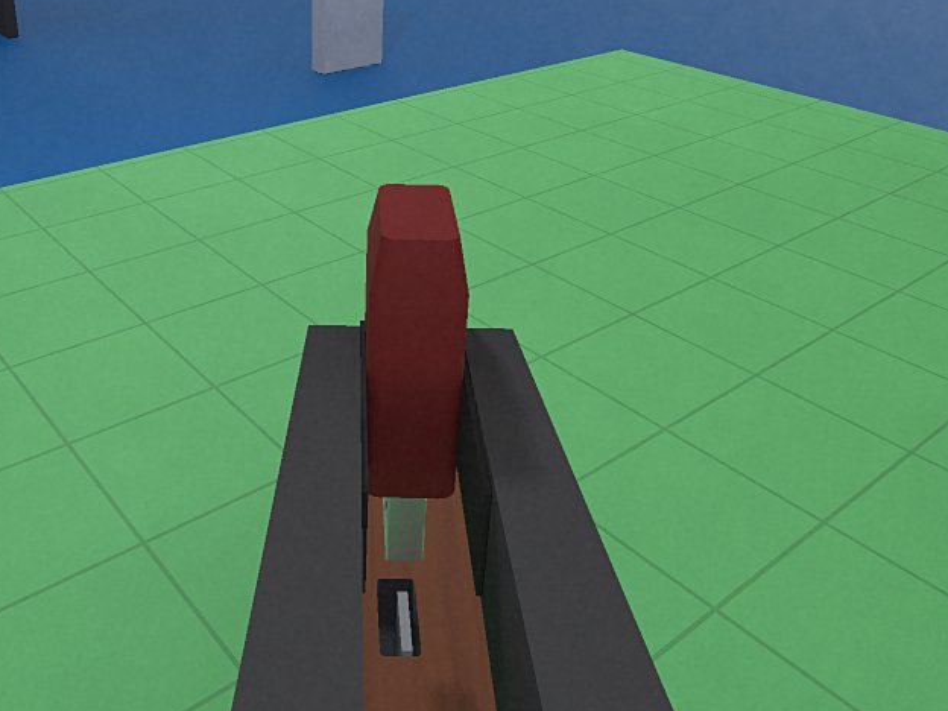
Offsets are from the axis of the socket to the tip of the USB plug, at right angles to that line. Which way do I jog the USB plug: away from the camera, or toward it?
toward
